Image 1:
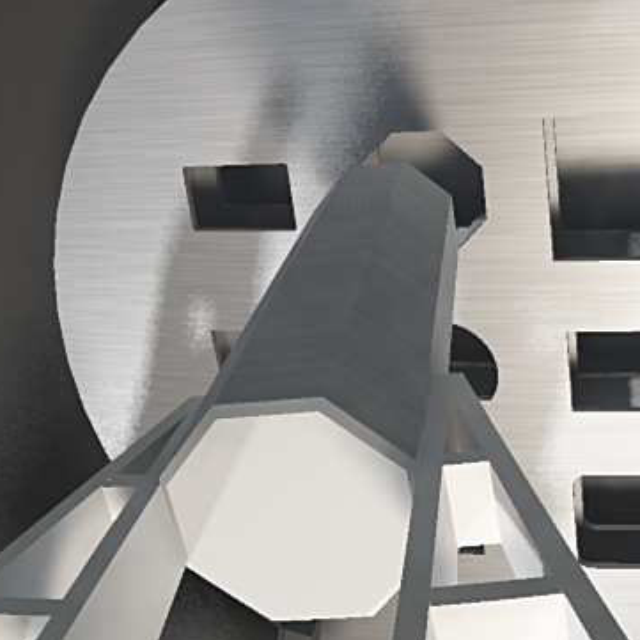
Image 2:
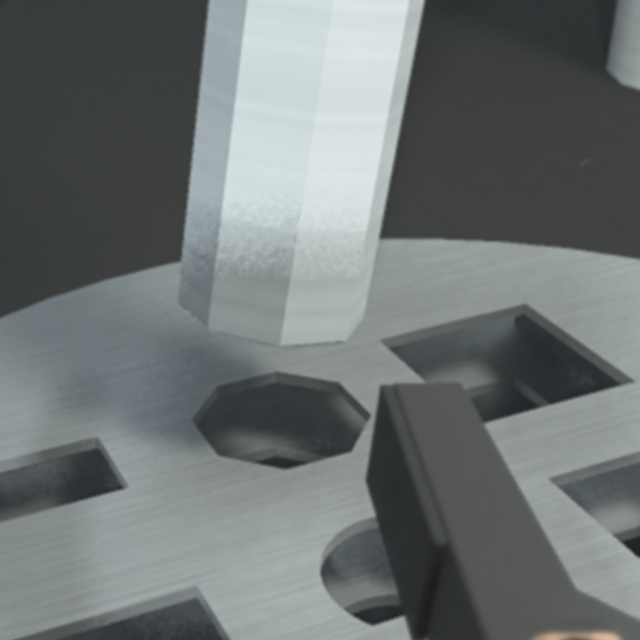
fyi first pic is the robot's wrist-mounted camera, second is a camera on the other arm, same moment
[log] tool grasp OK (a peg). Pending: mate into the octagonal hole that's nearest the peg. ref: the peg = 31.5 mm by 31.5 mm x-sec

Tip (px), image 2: [269, 315]
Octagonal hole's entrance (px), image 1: [421, 194]
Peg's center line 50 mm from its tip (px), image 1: [359, 311]

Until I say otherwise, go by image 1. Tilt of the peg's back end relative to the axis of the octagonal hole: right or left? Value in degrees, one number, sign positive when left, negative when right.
-10

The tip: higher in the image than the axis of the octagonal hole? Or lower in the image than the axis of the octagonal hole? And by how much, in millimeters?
Lower, 0.4 mm
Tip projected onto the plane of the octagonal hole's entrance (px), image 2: [269, 421]

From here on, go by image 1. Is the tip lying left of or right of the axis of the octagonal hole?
Left
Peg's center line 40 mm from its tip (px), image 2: [303, 86]
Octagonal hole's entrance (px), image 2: [281, 417]
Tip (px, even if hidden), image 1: [386, 229]
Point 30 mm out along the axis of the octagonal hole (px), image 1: [388, 239]
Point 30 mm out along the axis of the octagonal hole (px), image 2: [282, 276]
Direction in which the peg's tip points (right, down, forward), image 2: [-0.09, 0.87, 0.49]
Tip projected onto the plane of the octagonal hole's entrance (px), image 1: [411, 196]

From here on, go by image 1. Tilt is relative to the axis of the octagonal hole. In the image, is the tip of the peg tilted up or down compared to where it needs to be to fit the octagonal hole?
down

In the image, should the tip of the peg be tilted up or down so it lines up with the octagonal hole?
up

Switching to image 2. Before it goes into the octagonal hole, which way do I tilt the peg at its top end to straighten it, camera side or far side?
Camera side
